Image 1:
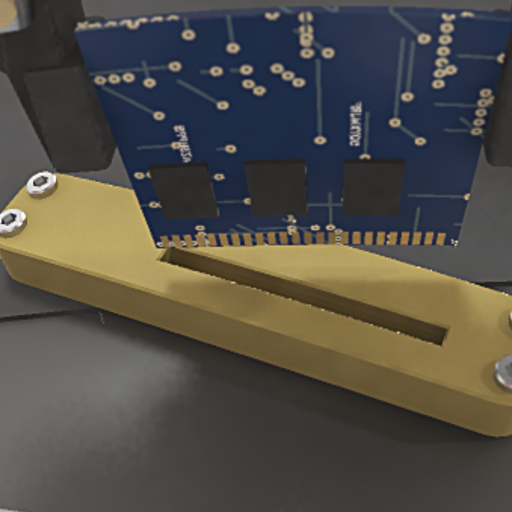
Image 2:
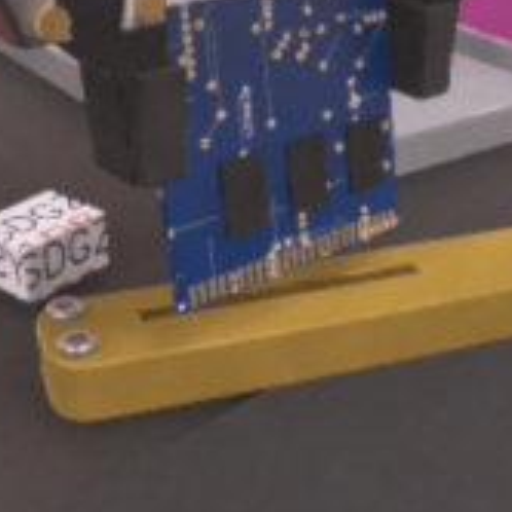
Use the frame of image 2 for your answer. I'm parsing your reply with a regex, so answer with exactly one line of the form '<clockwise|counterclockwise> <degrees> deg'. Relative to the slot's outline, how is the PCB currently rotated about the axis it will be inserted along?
counterclockwise 21 deg
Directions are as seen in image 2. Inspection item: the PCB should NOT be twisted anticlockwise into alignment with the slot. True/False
True
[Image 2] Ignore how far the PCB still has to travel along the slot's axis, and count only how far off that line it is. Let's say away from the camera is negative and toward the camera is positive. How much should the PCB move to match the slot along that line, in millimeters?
-4.5 mm
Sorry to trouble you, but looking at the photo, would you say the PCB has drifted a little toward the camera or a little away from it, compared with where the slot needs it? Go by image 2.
toward
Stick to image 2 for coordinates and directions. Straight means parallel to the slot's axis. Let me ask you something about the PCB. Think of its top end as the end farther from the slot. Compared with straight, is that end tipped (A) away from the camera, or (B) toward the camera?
A
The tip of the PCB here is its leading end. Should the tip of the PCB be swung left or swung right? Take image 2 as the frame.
It should be swung left.
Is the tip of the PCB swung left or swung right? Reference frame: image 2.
It's swung right.
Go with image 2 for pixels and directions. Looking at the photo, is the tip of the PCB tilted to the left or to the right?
To the right.
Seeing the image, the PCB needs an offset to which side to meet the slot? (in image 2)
The left
